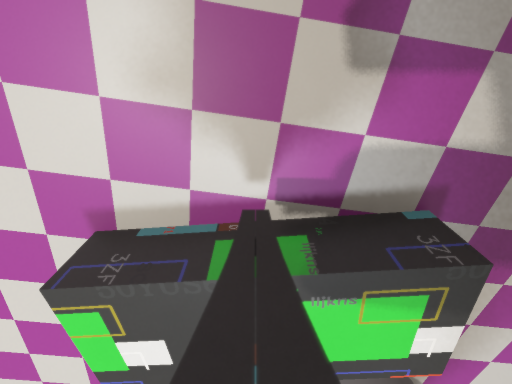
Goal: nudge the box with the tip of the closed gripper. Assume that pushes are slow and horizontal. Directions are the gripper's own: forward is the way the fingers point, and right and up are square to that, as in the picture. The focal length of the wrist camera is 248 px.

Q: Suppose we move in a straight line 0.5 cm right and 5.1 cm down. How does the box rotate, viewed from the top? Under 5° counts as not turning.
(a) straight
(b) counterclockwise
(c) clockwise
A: a
